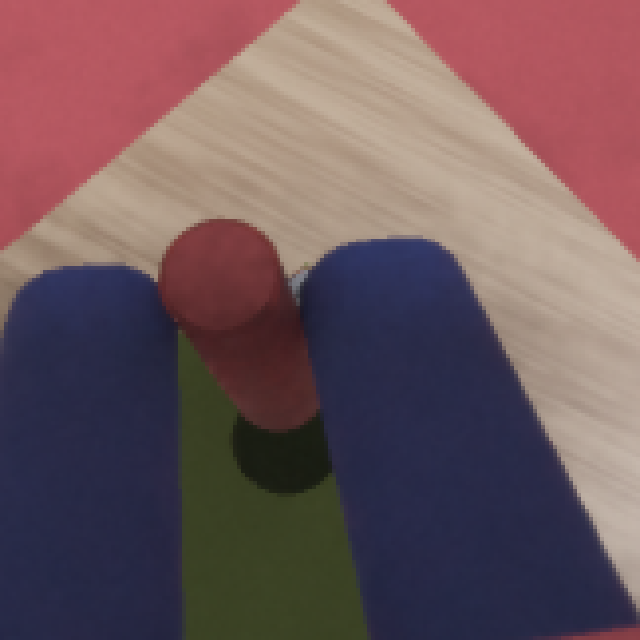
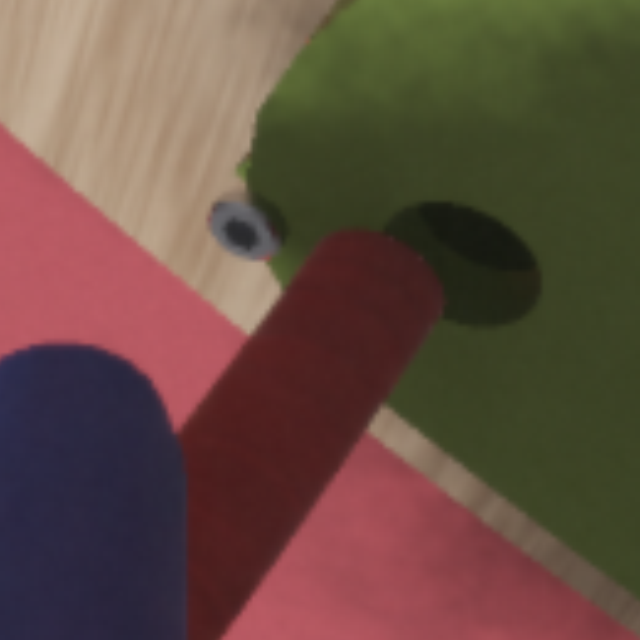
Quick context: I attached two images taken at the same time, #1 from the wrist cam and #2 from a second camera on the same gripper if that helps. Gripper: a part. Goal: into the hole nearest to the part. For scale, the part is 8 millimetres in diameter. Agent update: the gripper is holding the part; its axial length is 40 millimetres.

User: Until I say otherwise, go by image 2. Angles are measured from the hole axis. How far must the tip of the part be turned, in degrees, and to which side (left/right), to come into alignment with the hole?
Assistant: 2 degrees, left

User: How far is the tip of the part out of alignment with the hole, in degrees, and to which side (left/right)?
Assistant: 2 degrees, right

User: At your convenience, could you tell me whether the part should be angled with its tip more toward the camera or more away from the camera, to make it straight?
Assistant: Away

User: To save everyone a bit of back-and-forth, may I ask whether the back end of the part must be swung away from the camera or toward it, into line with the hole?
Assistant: Toward

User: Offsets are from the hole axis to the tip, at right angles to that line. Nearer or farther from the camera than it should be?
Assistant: farther

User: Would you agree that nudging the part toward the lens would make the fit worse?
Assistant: No
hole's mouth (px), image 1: [287, 439]
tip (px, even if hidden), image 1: [279, 385]
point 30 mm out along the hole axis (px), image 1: [249, 393]
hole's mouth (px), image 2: [460, 265]
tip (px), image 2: [381, 276]
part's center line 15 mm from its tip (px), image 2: [254, 457]
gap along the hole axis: 0.8 mm
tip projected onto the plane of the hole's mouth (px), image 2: [387, 266]
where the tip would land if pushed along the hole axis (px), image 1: [280, 387]

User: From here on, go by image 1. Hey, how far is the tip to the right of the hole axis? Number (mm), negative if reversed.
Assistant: -0.5

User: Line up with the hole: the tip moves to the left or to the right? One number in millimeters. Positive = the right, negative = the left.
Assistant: 0.5
